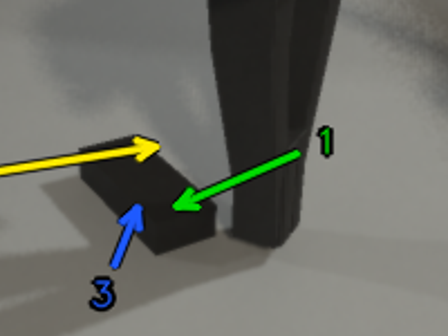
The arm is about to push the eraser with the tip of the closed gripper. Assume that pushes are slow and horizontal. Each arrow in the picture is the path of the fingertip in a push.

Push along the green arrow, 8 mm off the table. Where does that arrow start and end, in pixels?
From (296, 153) to (177, 206)

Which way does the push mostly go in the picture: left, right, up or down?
left

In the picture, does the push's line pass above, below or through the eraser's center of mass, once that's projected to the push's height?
Below it

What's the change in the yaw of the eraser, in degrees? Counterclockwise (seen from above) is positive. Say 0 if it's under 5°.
-33
